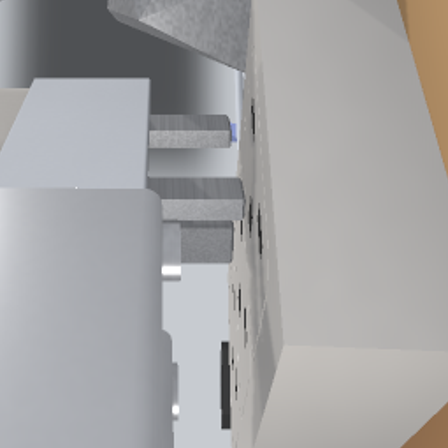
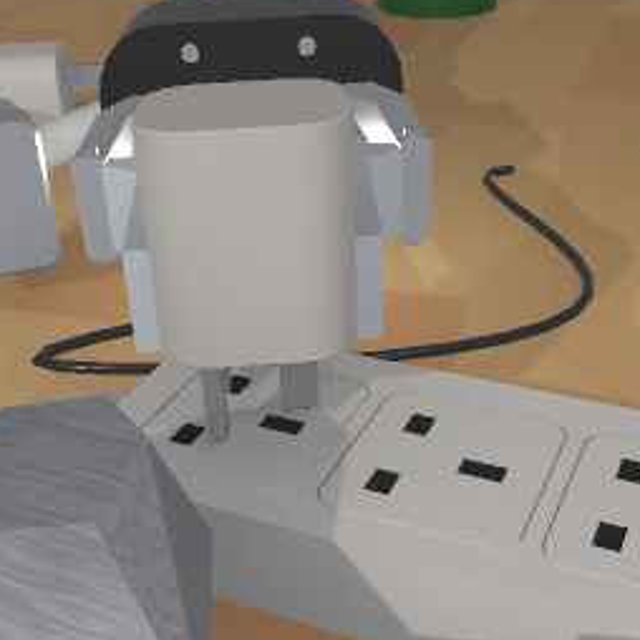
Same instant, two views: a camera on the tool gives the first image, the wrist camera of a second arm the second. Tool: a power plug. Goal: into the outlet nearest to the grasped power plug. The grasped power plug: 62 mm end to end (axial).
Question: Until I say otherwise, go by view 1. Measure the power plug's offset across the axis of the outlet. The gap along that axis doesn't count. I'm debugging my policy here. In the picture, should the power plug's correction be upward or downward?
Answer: Upward
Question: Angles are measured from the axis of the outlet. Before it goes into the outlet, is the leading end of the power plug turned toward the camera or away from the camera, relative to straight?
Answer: away
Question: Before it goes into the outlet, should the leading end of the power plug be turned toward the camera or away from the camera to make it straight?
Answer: toward
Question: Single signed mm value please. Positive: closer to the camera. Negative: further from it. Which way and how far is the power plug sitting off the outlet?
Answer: -3
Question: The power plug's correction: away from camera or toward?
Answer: Toward the camera.
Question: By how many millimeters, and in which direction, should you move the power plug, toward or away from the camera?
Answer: 3 mm toward the camera
